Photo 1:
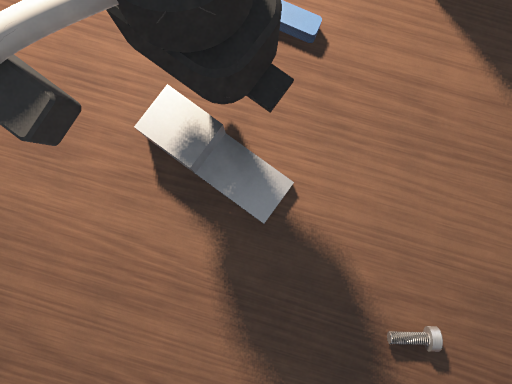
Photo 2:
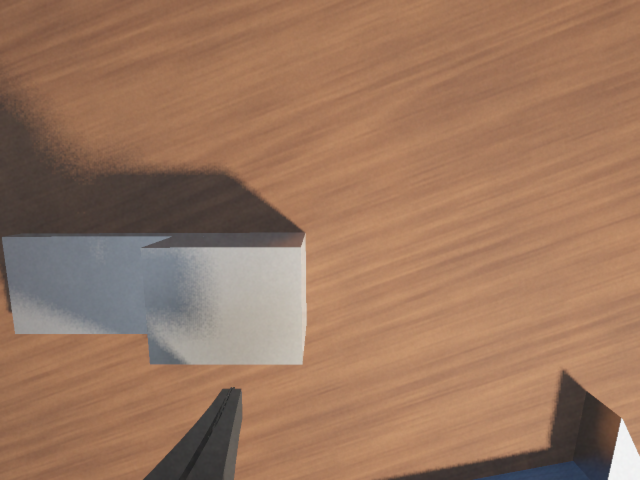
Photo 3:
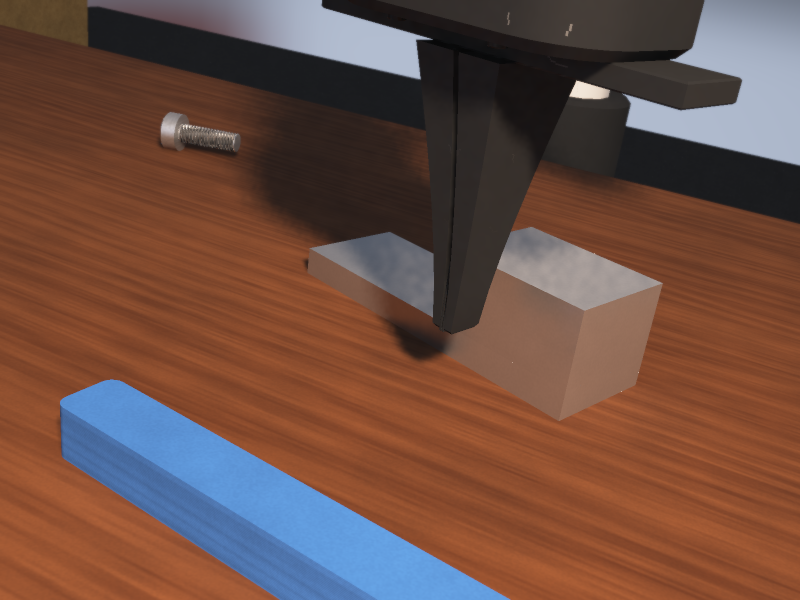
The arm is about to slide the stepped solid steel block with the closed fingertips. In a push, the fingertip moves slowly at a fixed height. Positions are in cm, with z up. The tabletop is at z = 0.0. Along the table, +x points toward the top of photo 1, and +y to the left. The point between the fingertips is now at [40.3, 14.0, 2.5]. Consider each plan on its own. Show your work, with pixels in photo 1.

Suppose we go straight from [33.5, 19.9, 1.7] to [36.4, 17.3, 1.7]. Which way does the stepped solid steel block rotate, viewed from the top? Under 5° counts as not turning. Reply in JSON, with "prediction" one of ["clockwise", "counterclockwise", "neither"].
Center of mass: [199, 144]
Path: [141, 173] to [174, 139]
Looking along the push, its line passes 1.8 cm left of the center of mass.
Pushing on the left turns it clockwise.
Answer: {"prediction": "clockwise"}

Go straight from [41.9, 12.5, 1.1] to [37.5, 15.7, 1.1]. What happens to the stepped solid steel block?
Center of mass: [199, 144]
Path: [233, 76] to [195, 127]
Looking along the push, its line passes 1.3 cm right of the center of mass.
Pushing on the right turns it counterclockwise.
Answer: It slides, and turns counterclockwise by about 10° (seen from above).
